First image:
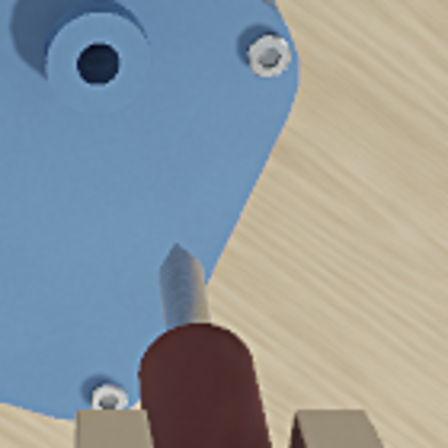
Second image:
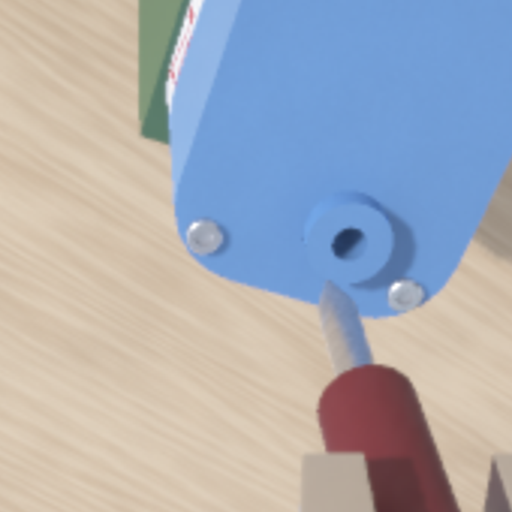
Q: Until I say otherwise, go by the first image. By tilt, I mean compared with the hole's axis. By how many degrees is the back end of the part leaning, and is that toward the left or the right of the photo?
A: 2°, toward the left.
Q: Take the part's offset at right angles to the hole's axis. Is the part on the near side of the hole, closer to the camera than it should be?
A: No
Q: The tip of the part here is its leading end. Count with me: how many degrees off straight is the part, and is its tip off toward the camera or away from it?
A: 2 degrees, away from the camera.
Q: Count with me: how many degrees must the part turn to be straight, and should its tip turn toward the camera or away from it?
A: 2 degrees, toward the camera.
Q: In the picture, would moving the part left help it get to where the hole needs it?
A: Yes
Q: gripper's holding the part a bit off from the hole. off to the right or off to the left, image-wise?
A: to the right
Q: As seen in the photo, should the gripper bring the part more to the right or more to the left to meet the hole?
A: It should bring it more to the left.
